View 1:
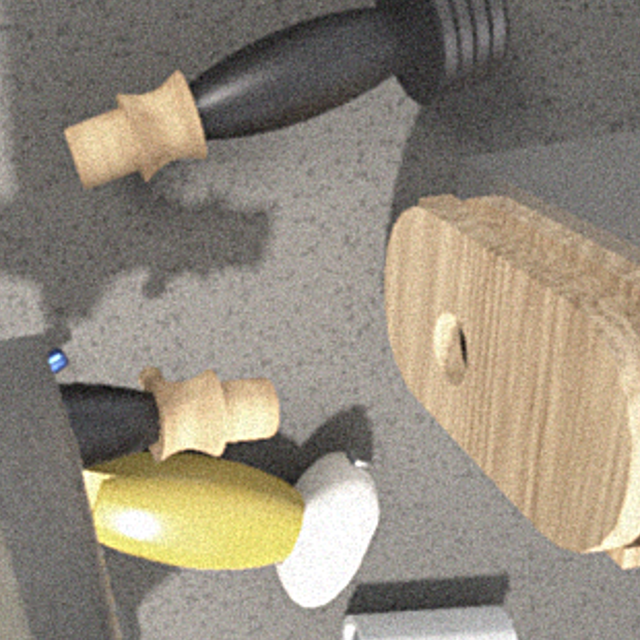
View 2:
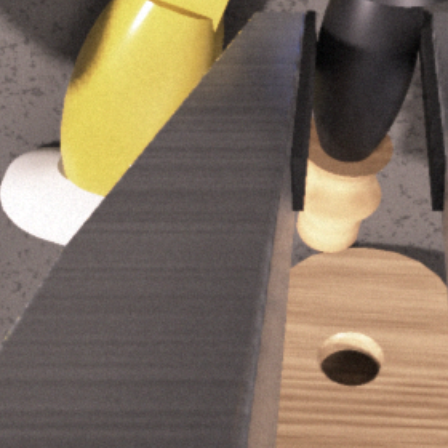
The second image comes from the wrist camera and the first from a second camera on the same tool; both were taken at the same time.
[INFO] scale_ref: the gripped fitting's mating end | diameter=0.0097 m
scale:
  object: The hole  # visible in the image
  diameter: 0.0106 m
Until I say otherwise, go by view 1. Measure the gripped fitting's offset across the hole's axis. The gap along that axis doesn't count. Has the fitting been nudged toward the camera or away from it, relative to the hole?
Away from it
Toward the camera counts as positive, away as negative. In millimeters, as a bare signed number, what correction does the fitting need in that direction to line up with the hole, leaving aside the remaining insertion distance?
3
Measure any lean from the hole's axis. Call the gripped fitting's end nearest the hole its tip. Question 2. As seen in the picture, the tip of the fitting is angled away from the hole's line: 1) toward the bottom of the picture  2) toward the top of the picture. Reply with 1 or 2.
1
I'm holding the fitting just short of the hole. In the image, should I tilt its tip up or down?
Up
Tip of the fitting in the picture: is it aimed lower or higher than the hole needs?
lower
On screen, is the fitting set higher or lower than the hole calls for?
lower
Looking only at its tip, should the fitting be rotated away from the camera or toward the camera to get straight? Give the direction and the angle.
Toward the camera, 7°
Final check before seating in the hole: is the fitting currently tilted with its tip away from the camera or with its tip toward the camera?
It is tilted with its tip 7° away from the camera.
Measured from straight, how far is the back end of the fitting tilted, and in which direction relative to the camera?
7°, toward the camera
